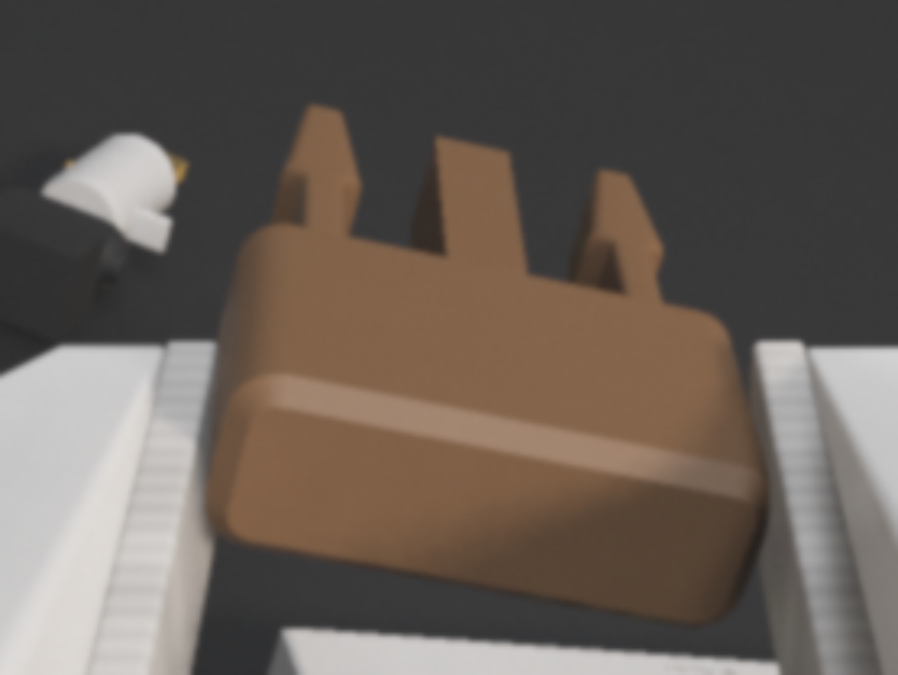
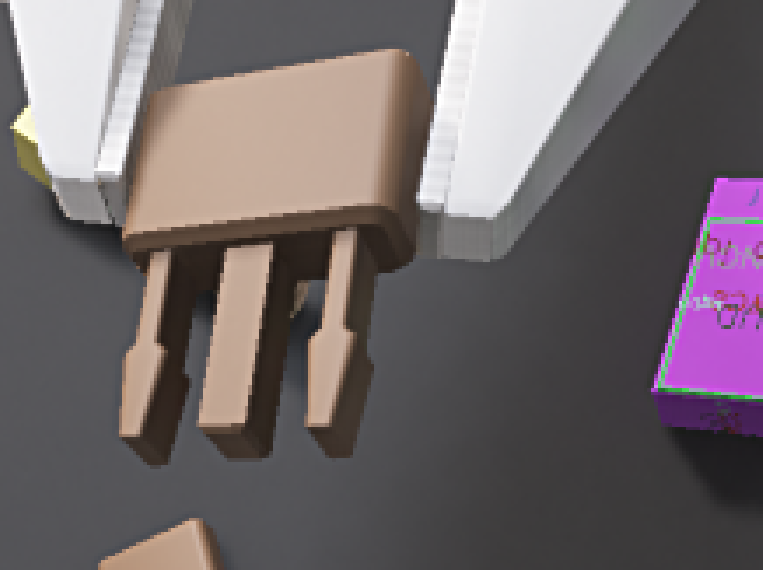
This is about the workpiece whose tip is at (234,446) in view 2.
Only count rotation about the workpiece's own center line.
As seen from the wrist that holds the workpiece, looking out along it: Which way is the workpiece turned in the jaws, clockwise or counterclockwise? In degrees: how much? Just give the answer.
15° clockwise
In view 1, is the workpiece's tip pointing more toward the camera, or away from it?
away
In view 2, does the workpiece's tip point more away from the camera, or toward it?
toward
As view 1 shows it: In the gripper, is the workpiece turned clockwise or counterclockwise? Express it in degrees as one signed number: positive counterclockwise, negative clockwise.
-15
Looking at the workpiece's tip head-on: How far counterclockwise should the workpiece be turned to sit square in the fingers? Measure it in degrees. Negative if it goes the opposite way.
-15
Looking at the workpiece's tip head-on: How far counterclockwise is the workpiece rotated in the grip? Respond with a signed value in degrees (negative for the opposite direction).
15
